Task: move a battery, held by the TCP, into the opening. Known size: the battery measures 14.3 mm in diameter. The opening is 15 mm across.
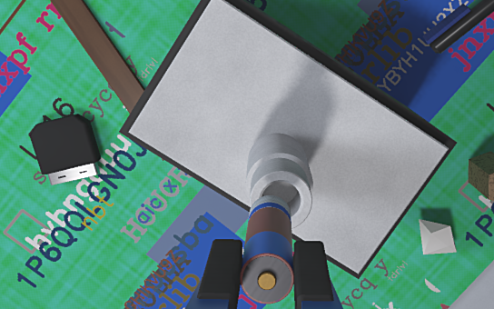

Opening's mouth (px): (281, 201)
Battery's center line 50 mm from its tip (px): (266, 279)
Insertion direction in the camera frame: [-0.02, -0.19, 0.98]
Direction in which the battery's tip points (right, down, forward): [0.01, -0.18, 0.98]
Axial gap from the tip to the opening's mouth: 20 mm
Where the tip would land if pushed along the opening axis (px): (269, 197)
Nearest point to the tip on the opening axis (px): (283, 219)
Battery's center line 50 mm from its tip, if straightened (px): (272, 280)
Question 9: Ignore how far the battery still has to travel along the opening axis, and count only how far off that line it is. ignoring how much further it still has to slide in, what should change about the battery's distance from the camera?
make it farther
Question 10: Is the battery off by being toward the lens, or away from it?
Toward the lens, 2 mm.
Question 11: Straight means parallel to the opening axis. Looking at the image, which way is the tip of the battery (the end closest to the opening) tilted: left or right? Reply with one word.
right
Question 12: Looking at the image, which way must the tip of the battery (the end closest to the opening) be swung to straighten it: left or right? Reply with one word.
left
